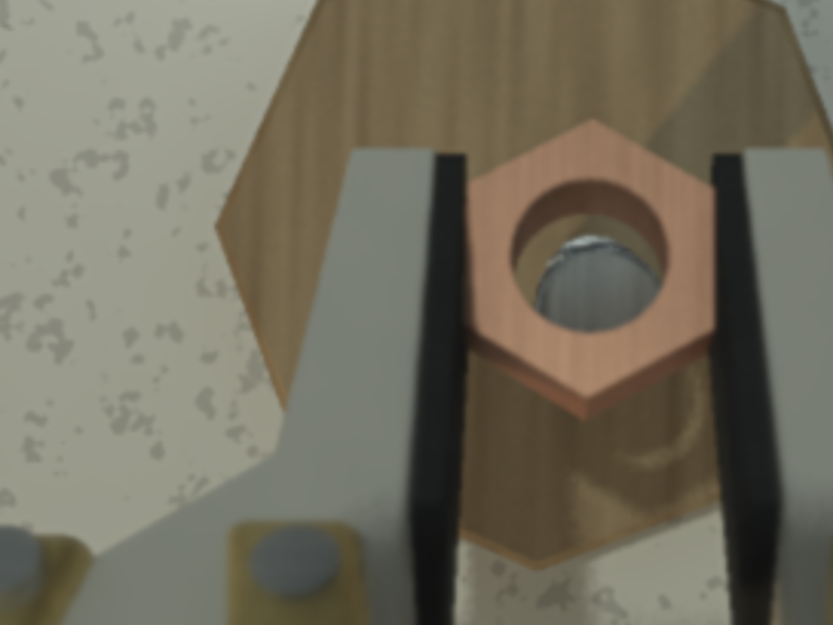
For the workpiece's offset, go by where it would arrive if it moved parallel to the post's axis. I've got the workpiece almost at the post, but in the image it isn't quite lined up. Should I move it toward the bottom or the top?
bottom

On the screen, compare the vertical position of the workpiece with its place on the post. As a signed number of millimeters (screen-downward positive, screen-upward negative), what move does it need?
+2.5 mm

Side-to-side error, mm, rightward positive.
-1.1 mm

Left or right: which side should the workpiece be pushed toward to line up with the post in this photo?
right

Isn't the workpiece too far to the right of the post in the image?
No

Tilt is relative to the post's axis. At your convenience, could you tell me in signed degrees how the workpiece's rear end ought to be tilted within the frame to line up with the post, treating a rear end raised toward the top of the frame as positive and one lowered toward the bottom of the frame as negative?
-17°
